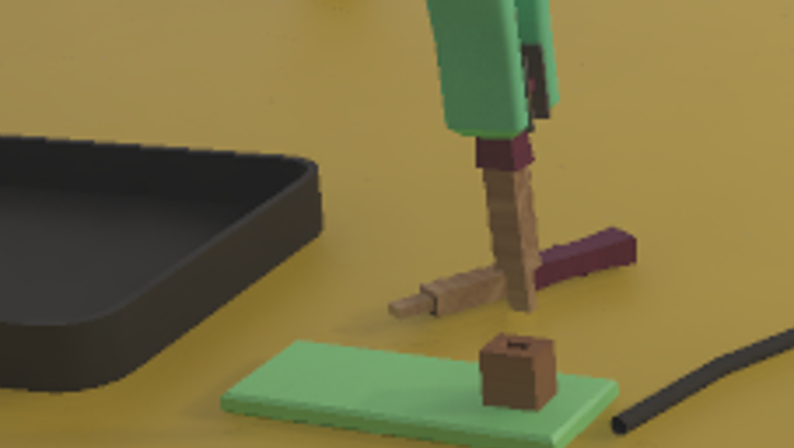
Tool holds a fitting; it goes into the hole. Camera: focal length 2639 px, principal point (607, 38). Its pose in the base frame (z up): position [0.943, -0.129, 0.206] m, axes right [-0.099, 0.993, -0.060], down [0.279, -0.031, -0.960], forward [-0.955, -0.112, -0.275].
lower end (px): (523, 309)
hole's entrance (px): (516, 345)
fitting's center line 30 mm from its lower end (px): (504, 158)
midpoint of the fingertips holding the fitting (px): (504, 123)
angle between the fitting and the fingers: 0°
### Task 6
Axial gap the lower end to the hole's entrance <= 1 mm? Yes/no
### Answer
no
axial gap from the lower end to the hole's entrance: 8 mm
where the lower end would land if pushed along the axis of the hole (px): (526, 348)
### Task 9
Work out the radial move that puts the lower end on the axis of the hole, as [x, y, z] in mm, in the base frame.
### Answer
[-1.8, -2.1, 0.0]
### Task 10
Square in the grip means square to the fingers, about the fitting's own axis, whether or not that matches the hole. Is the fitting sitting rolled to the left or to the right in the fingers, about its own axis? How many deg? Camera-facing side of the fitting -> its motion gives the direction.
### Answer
Can't tell exactly from this view: somewhere between 27° left and 36° right. I'd look again from closer, or from another side.
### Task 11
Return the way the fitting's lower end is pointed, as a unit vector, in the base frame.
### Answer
[-0.02, 0.04, -1.00]
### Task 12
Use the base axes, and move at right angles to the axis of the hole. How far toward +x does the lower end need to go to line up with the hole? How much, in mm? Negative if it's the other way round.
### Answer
-2
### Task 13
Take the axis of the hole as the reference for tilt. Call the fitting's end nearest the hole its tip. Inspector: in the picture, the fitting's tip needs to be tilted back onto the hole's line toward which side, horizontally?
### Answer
Left
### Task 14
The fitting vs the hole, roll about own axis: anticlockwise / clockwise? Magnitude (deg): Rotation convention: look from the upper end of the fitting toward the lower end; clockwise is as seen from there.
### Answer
Can't tell exactly from this view: probably between 19° clockwise and 43° anticlockwise. I'd look again from closer, or from another side.
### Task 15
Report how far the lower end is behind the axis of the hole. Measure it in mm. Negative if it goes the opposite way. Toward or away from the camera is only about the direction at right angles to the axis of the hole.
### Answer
-2
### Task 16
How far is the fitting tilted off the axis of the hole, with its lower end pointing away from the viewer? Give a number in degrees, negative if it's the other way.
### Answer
+1
